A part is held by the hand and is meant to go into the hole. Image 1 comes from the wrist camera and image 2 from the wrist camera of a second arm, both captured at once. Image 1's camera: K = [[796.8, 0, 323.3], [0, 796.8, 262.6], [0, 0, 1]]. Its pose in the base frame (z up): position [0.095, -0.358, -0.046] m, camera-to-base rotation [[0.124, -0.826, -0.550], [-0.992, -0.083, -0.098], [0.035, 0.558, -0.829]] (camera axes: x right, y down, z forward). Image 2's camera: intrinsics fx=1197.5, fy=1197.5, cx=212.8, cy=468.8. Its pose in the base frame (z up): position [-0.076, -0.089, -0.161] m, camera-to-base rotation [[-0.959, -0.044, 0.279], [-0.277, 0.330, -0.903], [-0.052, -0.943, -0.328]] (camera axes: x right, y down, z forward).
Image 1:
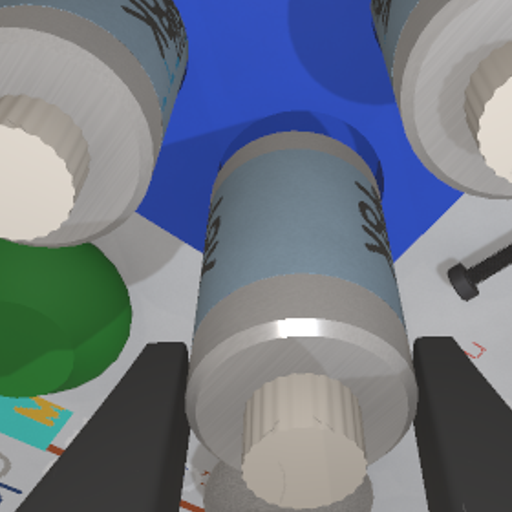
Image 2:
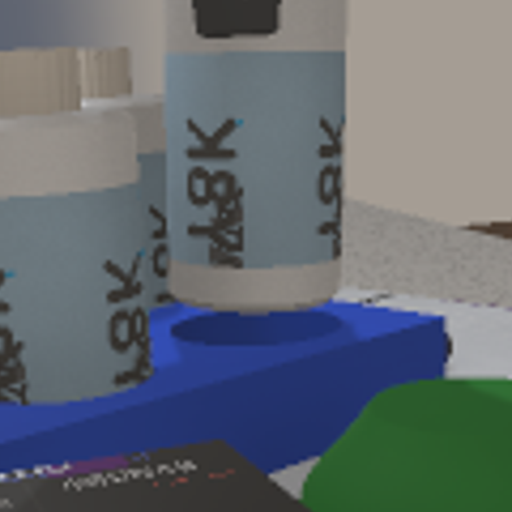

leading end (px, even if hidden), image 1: (295, 202)
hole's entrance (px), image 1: (300, 188)
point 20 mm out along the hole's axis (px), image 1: (301, 229)
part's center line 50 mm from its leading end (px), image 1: (300, 338)
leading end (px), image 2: (254, 297)
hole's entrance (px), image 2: (256, 325)
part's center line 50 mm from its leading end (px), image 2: (254, 81)
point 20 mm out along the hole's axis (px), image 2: (253, 244)
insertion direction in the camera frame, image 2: [0.05, 0.94, 0.33]
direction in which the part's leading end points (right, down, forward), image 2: [0.01, 0.95, 0.32]
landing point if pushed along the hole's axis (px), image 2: (255, 327)
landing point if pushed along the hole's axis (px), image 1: (295, 188)
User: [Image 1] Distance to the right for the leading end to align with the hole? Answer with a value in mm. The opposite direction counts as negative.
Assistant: 1.3
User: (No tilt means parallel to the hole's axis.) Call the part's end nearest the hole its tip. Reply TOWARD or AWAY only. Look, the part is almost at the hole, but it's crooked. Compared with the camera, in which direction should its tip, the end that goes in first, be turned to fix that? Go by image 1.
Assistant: AWAY
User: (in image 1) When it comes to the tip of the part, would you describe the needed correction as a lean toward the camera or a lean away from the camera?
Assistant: Away
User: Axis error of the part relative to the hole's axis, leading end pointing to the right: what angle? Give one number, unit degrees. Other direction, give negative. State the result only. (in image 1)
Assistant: -1
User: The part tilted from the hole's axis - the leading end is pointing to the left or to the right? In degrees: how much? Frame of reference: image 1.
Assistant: left, 1 degree
